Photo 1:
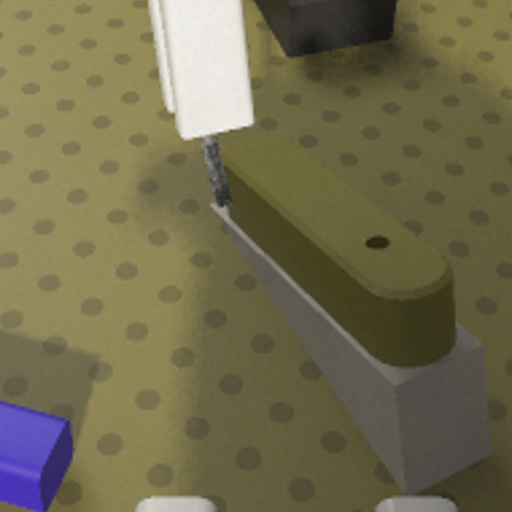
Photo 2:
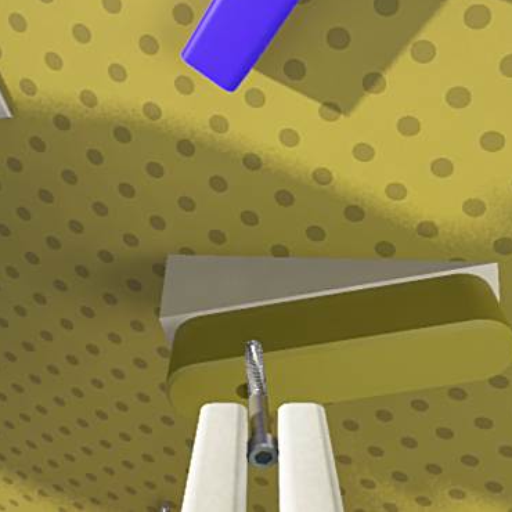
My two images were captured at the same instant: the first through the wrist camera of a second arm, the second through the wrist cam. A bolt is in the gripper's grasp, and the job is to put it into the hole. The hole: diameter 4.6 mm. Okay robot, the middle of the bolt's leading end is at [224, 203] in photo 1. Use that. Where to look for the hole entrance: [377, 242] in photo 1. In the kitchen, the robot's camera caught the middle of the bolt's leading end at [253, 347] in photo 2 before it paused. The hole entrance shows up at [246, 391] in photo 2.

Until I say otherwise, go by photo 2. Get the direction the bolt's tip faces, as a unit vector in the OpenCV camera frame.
[-0.08, -0.36, 0.93]
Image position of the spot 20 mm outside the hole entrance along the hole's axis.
[244, 479]
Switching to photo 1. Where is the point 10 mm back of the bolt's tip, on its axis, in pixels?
[211, 152]
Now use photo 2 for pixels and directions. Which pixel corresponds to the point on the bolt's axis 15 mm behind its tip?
[259, 415]
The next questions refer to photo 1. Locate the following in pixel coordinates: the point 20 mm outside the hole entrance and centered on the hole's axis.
[370, 147]
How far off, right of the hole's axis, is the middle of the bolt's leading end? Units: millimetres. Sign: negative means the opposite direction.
-26.8
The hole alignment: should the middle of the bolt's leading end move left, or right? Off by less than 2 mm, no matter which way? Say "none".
Right
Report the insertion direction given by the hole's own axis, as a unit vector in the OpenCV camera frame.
[0.09, 0.93, 0.37]
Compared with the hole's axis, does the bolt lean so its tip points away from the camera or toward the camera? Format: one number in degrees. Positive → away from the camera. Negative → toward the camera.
-3
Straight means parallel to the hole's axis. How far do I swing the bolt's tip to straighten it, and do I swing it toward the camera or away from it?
3°, away from the camera
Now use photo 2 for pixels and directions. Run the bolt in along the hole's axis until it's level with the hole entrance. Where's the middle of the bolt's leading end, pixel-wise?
[254, 289]
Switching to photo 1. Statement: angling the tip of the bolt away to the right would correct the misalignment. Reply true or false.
false
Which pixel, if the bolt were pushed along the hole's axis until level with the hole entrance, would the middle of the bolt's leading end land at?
[234, 273]
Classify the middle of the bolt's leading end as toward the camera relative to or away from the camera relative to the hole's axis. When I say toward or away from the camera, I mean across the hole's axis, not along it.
Toward
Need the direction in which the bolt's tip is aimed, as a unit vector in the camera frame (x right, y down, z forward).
[0.20, 0.93, 0.31]
